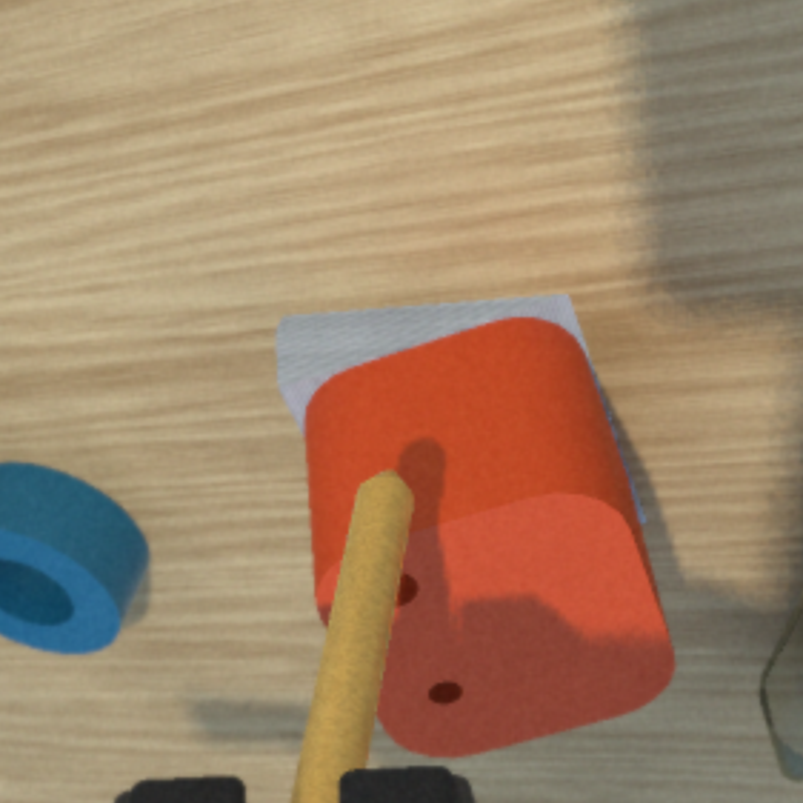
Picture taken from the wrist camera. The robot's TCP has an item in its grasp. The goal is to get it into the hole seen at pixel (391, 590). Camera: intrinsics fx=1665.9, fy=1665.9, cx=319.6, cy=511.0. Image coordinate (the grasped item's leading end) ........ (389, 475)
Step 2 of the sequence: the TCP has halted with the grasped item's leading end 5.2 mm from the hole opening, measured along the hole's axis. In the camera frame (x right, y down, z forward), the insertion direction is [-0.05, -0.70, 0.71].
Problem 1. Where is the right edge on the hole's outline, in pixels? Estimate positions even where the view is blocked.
(418, 587)

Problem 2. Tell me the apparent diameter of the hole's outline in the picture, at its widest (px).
53 px

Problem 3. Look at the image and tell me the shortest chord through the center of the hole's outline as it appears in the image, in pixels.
36 px

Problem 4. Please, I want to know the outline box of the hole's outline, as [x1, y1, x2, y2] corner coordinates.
[365, 571, 418, 608]

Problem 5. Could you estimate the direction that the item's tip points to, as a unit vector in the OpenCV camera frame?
[0.16, -0.68, 0.72]

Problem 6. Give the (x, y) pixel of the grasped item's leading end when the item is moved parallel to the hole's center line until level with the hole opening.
(386, 444)

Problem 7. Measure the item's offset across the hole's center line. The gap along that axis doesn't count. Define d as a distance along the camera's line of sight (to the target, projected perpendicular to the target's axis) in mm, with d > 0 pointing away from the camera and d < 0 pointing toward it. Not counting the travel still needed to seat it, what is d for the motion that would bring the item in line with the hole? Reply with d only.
24.8

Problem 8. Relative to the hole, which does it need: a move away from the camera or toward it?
away

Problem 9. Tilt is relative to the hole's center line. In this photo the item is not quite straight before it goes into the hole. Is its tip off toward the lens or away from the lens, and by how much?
Away from the lens, 2°

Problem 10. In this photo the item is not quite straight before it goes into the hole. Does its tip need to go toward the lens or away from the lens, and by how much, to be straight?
Toward the lens, 2°

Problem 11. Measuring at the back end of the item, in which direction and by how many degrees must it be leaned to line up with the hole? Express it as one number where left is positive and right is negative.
-12°

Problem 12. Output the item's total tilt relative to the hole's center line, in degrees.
12°
